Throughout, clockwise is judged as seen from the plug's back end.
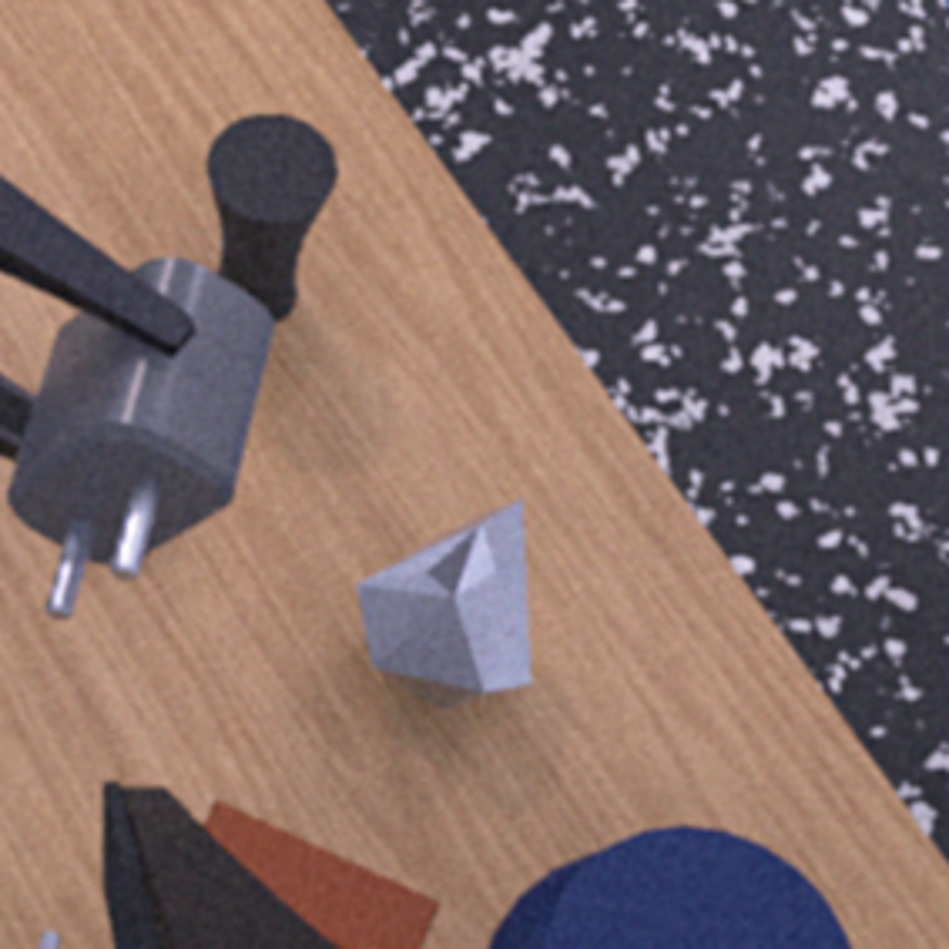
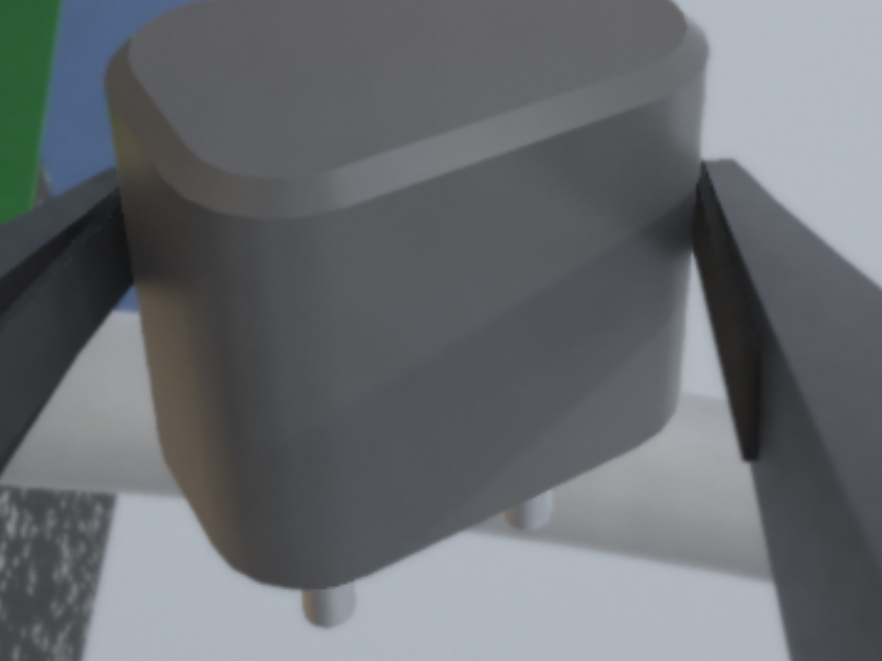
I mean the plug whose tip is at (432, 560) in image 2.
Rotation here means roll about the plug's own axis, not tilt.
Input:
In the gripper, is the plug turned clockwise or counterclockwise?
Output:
Counterclockwise
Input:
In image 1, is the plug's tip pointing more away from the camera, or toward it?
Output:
Toward
